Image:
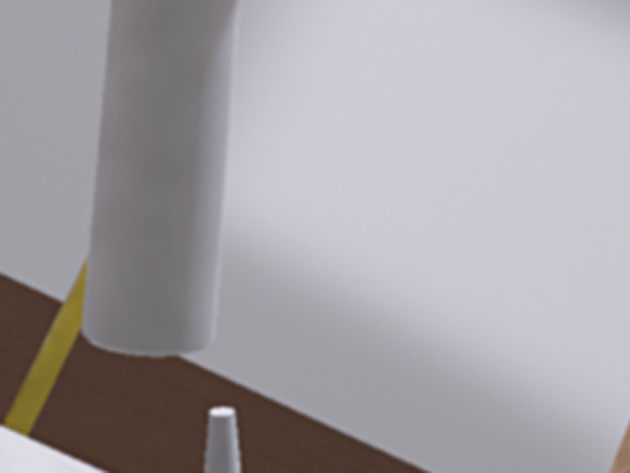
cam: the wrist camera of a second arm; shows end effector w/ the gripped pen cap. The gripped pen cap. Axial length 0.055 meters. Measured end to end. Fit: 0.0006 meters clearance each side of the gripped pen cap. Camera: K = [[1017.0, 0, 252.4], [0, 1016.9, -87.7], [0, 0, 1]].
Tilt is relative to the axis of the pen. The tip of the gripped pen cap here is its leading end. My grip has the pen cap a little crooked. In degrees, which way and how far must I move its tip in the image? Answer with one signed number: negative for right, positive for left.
-5°

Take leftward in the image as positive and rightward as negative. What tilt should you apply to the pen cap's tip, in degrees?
-5°

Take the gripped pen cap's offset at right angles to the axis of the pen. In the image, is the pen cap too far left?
Yes

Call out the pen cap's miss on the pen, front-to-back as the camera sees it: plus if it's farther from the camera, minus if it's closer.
-3 mm

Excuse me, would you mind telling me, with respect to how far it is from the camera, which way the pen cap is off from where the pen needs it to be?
Too near the camera

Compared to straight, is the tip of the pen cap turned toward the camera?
No

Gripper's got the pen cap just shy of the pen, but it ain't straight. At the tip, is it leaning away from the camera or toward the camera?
Away

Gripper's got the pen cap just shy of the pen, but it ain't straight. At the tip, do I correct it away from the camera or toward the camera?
Toward
